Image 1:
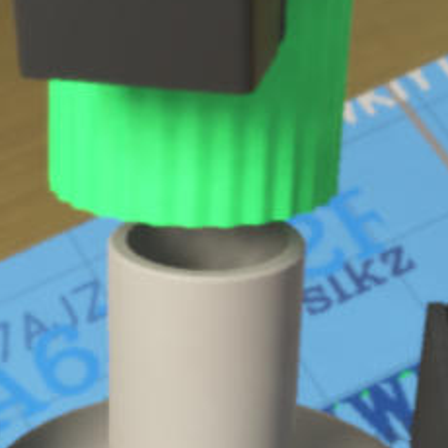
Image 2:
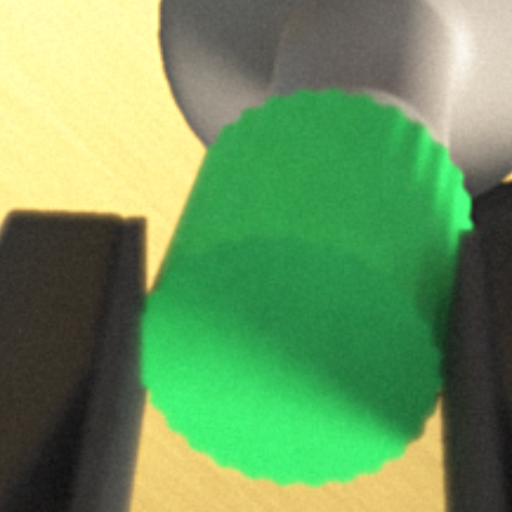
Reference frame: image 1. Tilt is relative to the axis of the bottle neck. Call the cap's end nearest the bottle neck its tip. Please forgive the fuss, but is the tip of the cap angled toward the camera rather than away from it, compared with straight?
Yes
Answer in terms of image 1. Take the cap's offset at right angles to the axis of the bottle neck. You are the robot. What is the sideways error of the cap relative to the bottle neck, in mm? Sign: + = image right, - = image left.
-1 mm
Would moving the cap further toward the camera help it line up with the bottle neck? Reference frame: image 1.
Yes
